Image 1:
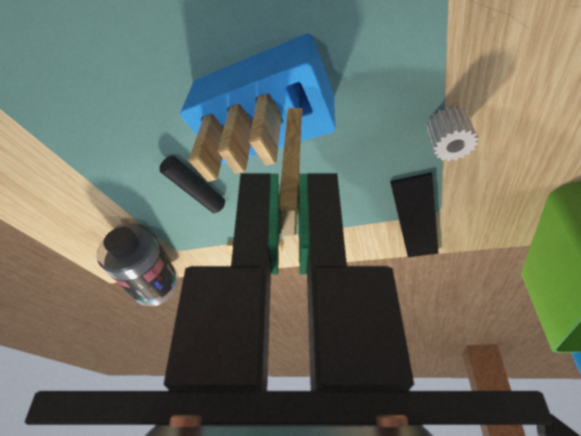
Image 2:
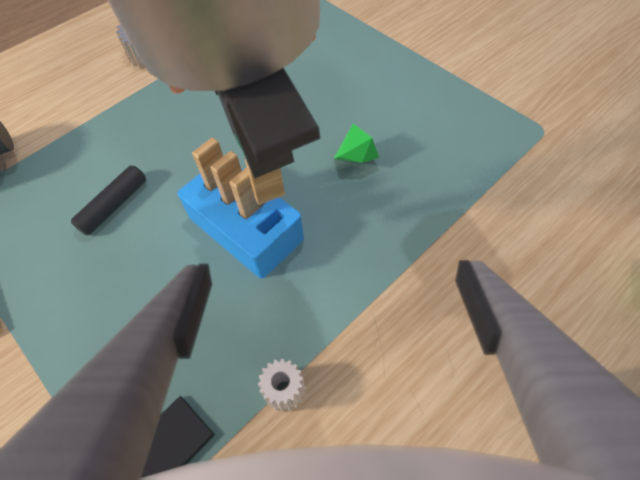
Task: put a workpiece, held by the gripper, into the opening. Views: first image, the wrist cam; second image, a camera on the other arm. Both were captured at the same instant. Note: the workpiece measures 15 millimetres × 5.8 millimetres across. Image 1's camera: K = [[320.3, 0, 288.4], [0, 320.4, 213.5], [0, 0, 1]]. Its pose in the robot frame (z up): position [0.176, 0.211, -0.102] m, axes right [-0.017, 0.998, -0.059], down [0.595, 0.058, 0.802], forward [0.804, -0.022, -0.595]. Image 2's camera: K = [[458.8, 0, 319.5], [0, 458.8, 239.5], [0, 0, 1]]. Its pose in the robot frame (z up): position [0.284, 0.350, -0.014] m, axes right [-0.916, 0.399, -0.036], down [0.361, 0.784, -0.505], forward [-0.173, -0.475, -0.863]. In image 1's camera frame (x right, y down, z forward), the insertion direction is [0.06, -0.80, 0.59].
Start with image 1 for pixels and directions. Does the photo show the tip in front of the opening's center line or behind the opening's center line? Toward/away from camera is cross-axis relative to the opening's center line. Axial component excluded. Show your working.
Image 1: tip at [294, 122], opening at [299, 100]
Image 2: tip at [270, 196], opening at [270, 221]
Let g be the gap along the axis, d the offset away from image 1's camera, and s the offset to the right in image 1
s ≈ -1.5 mm
In image 1 it looks 8.6 mm out along the axis: 0.56 g + 0.83 d + 0.01 s = 8.6
In image 2 it looks 2.7 mm across the axis (right is positive): -0.99 d + 0.14 s = 2.7
Solving: g = 19.7 mm, d = -2.9 mm
Final answer: in front
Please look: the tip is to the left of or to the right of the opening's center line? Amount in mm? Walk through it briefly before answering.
Tip at [294, 122], opening at [299, 100]
Gap along the axis ≈ 19.8 mm
Pushed straight in, it lands at [296, 94]
Its miss has a component of 3.3 px to the left
Scale that way ≈ 2.25 px/mm
Offset = 3.3 / 2.25 = 1.5 mm
Final answer: left, 1.5 mm
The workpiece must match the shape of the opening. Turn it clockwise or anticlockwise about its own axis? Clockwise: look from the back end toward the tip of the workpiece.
anticlockwise
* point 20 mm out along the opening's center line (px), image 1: [297, 129]
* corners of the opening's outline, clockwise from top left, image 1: [284, 87], [300, 81], [313, 112], [299, 117]
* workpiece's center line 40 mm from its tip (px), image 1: [289, 199]
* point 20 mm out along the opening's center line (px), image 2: [265, 200]
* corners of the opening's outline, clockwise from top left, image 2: [255, 227], [276, 208], [285, 215], [264, 234]
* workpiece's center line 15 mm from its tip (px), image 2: [266, 179]
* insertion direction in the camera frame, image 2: [0.04, 0.50, 0.86]
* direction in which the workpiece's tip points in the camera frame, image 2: [0.03, 0.50, 0.86]
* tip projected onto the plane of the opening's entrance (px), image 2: [274, 217]
